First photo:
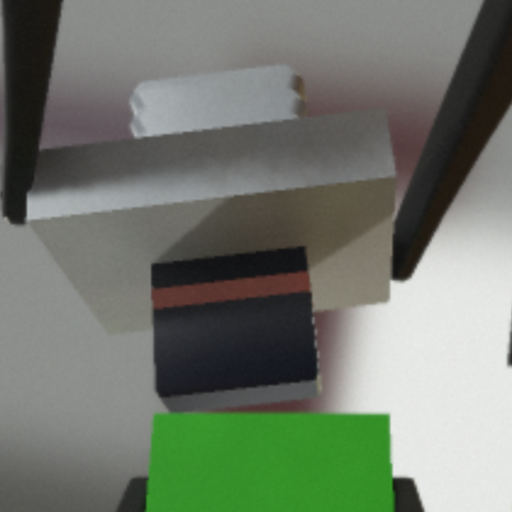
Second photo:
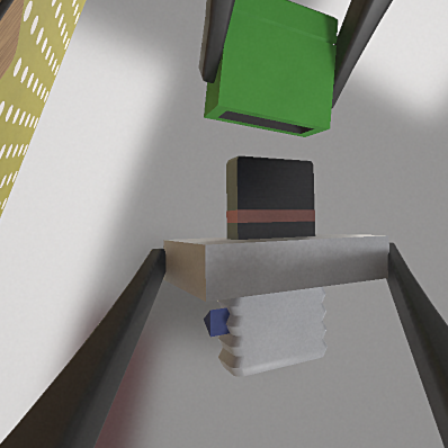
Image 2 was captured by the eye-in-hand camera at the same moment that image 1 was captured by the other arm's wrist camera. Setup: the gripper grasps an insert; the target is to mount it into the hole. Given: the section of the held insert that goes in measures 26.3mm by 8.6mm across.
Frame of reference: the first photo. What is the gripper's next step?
Swing the insert's rear end 6° right and 2° to the far side, pivoting on its tip. Turn it 4° counterclockwise, as seen from its rear end. Move the insert 5.2 mm right and 9.1 mm to the near side. Then guide it straight in.
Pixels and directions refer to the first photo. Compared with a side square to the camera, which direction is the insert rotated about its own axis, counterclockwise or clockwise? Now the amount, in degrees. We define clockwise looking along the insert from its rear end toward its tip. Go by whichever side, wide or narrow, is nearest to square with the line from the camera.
clockwise, 7°
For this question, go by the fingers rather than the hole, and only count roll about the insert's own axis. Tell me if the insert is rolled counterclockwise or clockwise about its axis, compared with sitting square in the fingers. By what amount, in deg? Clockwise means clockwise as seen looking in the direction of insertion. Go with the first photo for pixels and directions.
clockwise, 30°
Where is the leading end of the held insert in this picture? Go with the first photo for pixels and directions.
(241, 397)
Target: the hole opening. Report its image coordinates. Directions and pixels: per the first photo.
(273, 432)
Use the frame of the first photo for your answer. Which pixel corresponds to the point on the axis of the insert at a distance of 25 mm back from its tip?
(231, 262)
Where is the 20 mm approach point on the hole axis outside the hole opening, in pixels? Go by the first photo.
(275, 313)
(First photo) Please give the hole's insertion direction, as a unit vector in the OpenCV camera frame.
[0.00, 0.91, -0.41]
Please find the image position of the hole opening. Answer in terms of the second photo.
(267, 123)
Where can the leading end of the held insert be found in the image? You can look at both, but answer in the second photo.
(270, 160)
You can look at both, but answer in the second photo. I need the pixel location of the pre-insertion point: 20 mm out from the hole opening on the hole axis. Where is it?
(260, 191)
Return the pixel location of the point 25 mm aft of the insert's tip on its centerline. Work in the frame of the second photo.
(272, 240)
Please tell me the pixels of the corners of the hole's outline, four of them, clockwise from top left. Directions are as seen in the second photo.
(217, 117), (226, 110), (314, 128), (300, 134)
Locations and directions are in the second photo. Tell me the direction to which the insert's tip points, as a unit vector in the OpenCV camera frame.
[-0.02, -1.00, 0.08]
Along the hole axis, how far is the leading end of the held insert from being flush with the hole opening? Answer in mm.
9.1 mm
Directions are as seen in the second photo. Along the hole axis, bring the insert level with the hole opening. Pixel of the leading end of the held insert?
(273, 132)
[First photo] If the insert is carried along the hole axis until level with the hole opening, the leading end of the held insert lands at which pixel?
(239, 450)
